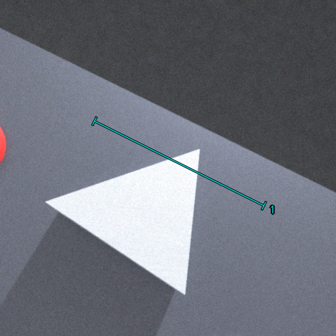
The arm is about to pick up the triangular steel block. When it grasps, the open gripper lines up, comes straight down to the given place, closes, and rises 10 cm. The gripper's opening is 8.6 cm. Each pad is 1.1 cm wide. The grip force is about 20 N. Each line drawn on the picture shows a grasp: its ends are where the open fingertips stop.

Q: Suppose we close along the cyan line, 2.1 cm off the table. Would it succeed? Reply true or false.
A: false
